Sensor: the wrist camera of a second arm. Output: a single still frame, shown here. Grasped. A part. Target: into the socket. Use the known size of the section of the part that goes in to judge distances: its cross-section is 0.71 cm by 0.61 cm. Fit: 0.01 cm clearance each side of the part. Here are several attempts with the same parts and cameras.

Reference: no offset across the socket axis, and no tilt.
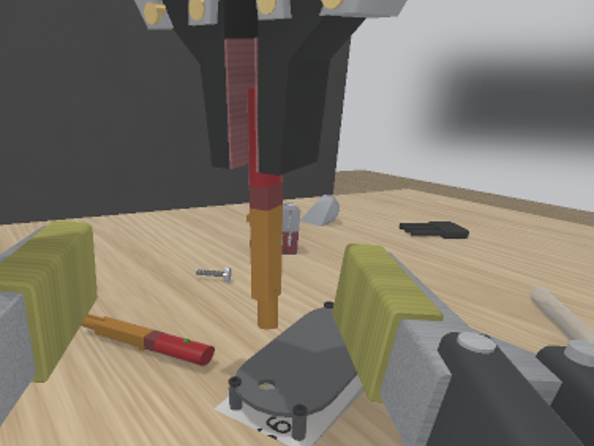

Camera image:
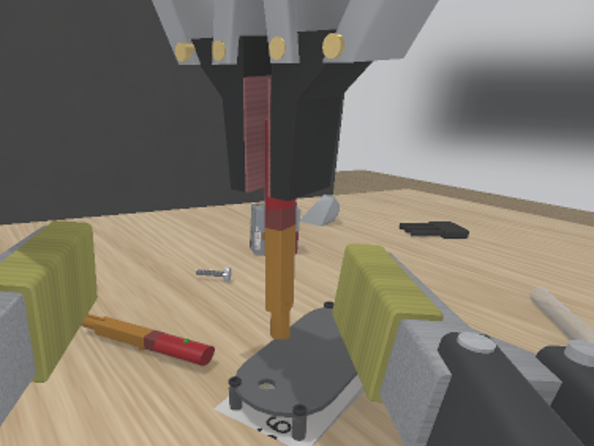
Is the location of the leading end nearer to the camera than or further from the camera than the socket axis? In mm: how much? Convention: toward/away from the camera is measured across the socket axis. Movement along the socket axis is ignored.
further, 7.1 mm
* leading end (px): (278, 335)
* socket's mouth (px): (266, 383)

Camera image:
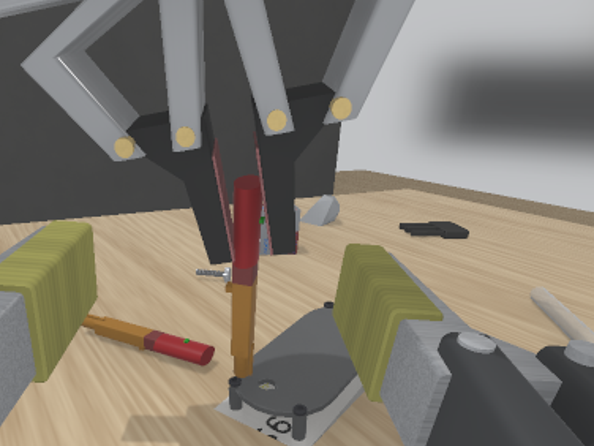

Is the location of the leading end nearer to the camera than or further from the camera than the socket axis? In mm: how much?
further, 4.1 mm
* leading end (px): (241, 372)
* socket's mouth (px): (266, 383)

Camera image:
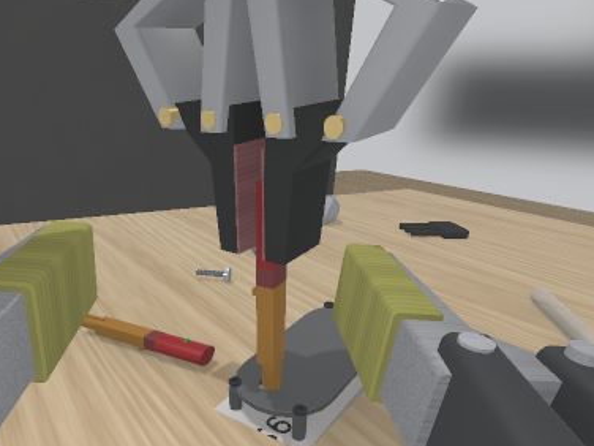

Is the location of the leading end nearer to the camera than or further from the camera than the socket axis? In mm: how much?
nearer, 3.5 mm
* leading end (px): (270, 385)
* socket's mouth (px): (266, 383)

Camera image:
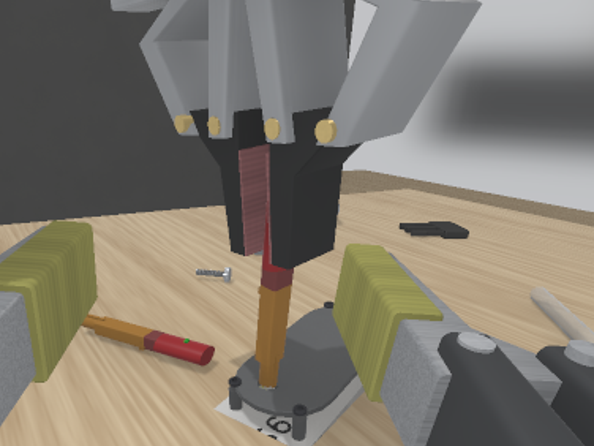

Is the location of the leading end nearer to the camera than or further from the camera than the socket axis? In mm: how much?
further, 0.1 mm
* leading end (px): (266, 381)
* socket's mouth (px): (266, 383)
